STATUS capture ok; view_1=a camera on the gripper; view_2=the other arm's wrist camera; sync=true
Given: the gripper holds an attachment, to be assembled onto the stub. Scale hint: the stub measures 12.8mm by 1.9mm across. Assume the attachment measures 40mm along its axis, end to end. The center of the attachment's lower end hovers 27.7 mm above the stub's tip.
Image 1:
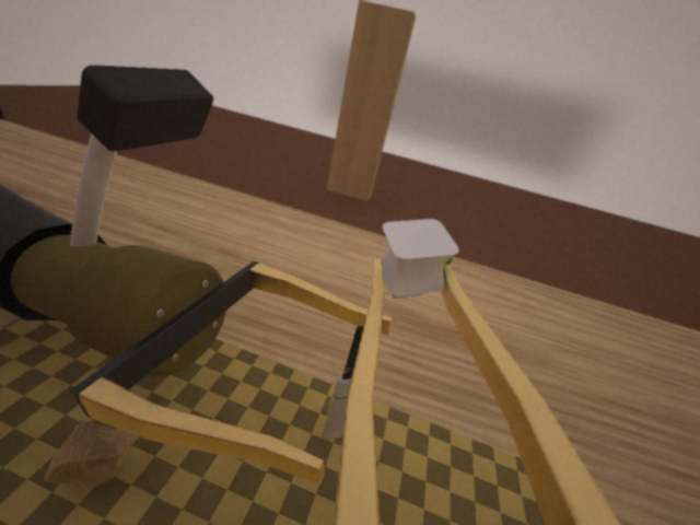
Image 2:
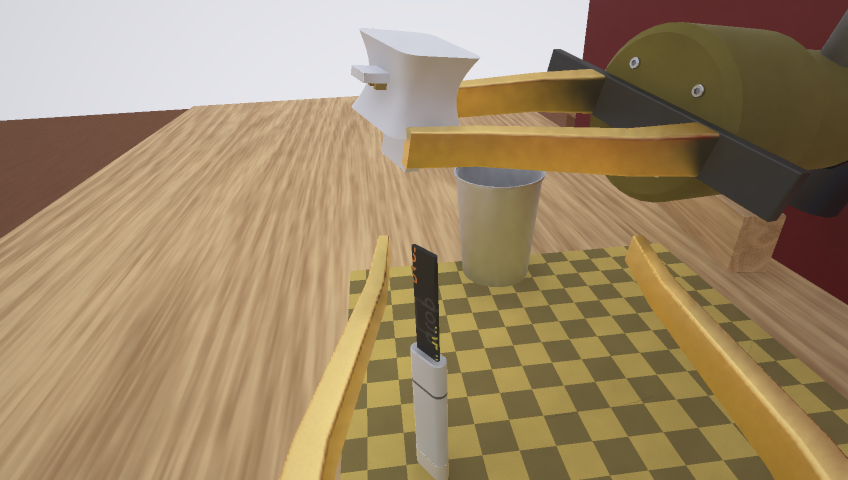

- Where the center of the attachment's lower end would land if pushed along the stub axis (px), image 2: (404, 231)
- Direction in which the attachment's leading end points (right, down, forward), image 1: [-0.04, 0.75, 0.66]
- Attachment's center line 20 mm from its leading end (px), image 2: (408, 106)
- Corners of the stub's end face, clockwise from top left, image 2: (410, 245), (414, 243), (438, 255), (434, 257)
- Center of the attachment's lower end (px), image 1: (406, 293)
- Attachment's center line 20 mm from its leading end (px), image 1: (412, 267)
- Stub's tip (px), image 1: (366, 326)

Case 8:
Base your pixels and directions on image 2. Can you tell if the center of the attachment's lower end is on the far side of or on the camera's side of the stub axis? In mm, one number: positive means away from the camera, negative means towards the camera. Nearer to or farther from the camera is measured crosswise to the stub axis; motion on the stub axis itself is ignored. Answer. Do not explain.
+15.3
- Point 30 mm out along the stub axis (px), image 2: (420, 169)
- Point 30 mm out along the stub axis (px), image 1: (378, 287)
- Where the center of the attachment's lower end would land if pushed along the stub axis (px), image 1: (393, 329)

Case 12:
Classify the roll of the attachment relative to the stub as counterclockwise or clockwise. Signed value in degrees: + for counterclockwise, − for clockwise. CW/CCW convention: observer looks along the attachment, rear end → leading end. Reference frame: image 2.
-7

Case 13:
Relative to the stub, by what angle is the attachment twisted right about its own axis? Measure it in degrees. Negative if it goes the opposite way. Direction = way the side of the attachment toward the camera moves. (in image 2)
-7

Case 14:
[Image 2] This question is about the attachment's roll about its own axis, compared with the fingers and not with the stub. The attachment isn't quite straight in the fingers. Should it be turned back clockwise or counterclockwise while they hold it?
It should be turned back clockwise, 10 degrees.

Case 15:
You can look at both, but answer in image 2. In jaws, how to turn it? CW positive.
+10°

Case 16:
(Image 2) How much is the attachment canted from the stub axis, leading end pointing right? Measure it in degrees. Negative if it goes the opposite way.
-12

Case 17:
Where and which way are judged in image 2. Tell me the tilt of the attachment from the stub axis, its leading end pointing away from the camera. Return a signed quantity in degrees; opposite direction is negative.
+6

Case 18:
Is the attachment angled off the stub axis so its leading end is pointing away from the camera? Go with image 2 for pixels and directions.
Yes
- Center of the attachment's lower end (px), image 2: (399, 161)
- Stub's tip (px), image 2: (424, 250)
